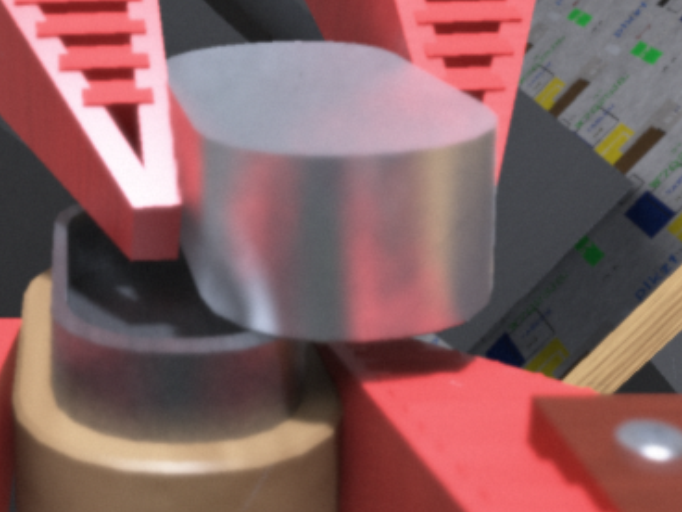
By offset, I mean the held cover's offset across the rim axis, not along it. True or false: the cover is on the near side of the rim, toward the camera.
False

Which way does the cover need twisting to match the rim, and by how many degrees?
Clockwise, 2°

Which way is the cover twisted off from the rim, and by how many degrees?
Counterclockwise, 2°

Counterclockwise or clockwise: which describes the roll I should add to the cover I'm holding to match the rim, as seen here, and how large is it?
Clockwise, 2°.

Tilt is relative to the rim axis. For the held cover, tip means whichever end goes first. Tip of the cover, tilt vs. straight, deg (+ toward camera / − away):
-2°

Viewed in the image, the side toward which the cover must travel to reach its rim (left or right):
Left

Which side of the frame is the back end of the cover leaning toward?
Left

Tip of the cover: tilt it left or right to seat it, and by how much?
Left by 3°

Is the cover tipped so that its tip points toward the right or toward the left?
Its tip points toward the right.
